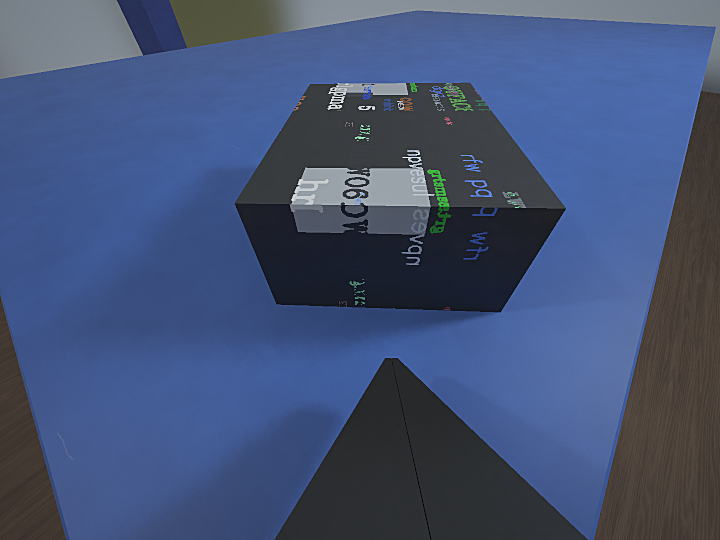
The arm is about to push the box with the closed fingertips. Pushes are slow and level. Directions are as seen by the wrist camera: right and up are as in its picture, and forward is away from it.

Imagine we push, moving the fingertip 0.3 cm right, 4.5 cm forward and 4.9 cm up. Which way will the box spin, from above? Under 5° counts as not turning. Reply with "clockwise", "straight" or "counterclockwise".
straight

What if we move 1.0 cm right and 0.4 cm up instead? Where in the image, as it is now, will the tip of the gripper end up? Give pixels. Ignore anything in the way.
(414, 361)

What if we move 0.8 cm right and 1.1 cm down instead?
(410, 399)

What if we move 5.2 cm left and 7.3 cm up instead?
(262, 193)
